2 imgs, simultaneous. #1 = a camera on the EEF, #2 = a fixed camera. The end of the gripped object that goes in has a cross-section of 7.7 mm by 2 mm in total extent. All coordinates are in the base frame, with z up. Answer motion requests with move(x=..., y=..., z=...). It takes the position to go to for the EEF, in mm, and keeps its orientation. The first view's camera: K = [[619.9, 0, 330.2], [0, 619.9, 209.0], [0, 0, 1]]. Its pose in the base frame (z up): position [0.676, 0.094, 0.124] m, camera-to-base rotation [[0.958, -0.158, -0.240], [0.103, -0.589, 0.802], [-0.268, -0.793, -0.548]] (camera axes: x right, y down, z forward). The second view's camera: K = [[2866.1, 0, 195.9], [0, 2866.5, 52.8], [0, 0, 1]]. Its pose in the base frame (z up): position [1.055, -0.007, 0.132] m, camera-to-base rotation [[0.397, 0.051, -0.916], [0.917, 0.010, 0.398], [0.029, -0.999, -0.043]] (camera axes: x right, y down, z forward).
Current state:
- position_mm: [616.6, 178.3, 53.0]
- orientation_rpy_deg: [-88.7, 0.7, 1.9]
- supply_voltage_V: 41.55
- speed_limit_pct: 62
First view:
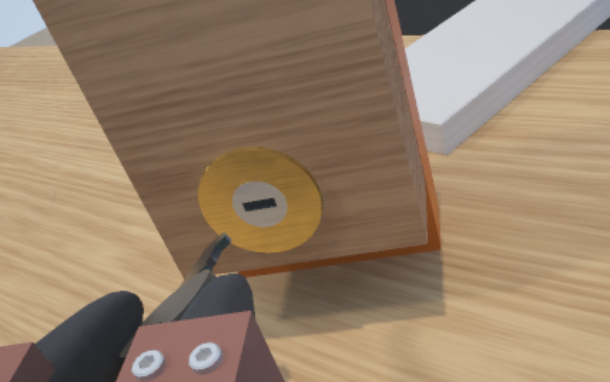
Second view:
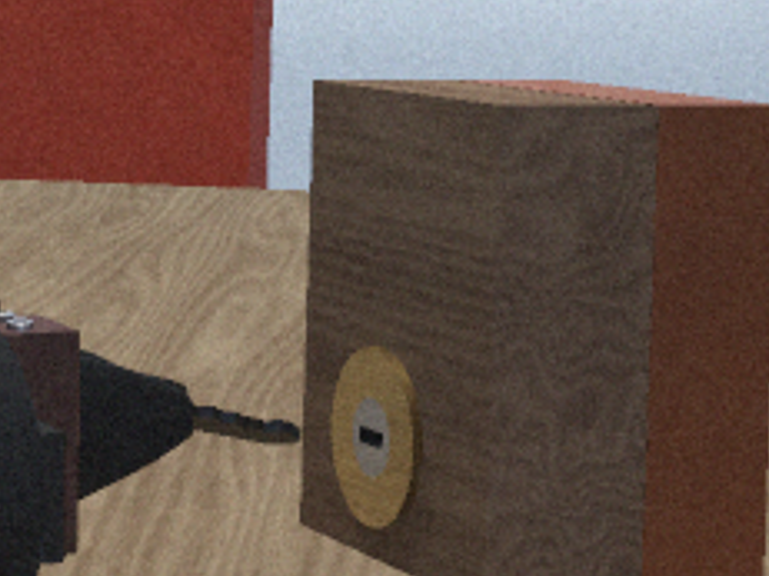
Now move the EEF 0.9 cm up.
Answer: move(x=616.6, y=178.3, z=62.0)
